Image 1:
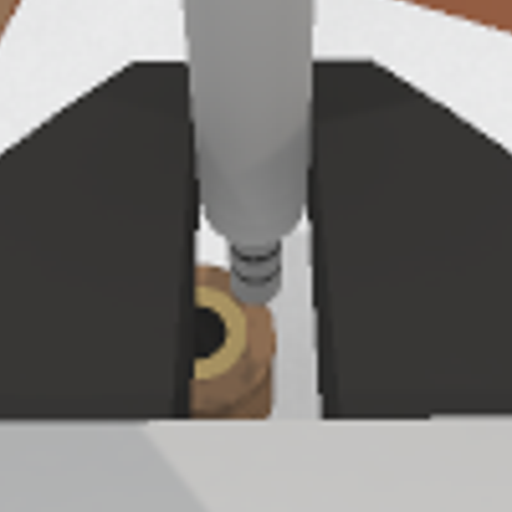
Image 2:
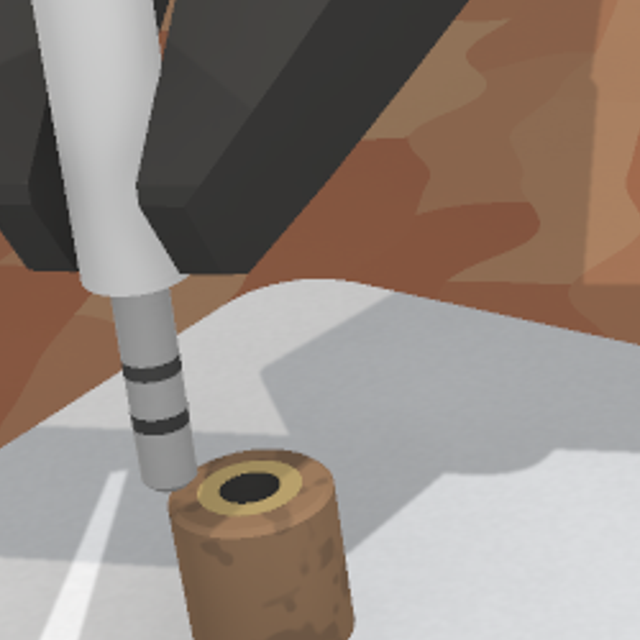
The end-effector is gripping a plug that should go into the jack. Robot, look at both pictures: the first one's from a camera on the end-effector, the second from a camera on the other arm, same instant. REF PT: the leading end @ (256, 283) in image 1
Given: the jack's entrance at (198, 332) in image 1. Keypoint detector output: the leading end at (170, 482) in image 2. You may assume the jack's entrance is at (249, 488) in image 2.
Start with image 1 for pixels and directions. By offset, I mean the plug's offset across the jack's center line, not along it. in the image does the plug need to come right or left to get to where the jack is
left

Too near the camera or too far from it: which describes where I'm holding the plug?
Too far from it.

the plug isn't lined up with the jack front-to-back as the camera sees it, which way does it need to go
forward, toward the camera

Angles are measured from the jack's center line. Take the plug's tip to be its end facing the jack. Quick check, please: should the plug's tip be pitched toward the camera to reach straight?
Yes

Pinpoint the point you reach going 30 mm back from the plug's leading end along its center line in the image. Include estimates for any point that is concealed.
(250, 67)

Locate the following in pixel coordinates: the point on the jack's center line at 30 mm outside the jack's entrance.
(183, 114)

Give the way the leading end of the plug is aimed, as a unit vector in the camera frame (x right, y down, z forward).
[0.02, 0.53, 0.85]

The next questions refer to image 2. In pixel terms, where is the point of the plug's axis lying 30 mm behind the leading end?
(93, 5)

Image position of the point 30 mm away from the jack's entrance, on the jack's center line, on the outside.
(170, 25)

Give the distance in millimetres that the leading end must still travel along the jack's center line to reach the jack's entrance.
1.8 mm

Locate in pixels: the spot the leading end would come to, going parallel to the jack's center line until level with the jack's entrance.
(175, 507)

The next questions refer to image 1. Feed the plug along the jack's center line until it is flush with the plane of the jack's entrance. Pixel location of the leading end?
(256, 294)

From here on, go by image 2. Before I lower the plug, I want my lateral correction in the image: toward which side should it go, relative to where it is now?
The right.

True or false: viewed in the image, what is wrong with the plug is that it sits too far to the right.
False
